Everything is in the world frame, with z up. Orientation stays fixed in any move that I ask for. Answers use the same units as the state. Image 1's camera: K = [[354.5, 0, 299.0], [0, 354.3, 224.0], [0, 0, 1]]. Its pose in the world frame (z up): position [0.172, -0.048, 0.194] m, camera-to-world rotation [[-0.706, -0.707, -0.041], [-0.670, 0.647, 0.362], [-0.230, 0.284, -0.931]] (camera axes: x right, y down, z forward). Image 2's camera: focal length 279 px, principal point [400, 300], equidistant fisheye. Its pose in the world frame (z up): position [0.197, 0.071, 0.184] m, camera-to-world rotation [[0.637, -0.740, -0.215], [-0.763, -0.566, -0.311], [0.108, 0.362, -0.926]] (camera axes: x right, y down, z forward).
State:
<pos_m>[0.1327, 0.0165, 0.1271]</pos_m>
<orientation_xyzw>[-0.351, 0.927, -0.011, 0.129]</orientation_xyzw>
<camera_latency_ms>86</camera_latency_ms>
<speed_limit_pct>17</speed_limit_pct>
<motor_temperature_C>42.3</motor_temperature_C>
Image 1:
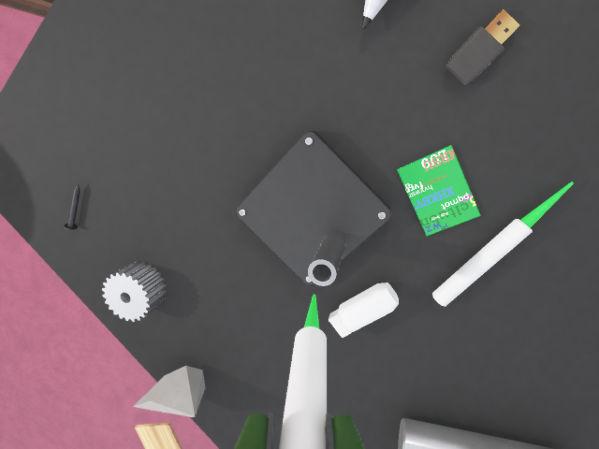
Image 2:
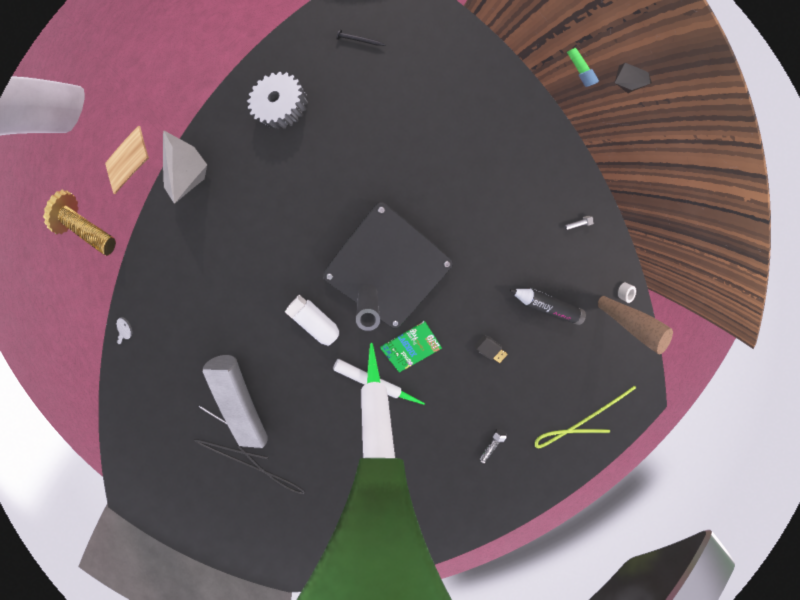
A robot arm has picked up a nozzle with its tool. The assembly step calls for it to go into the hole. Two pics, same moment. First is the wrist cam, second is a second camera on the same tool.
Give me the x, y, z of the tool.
[0.1327, 0.0165, 0.1271]
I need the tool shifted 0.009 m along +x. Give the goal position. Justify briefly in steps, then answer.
Now at [0.1327, 0.0165, 0.1271]
Move by [0.0090, 0.0000, 0.0000]
x: 0.1327 + 0.0090 = 0.1417
y: 0.0165 + 0.0000 = 0.0165
z: 0.1271 + 0.0000 = 0.1271
Final answer: [0.1417, 0.0165, 0.1271]
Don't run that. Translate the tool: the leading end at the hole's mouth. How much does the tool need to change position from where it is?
[-0.0001, 0.0020, -0.0275]
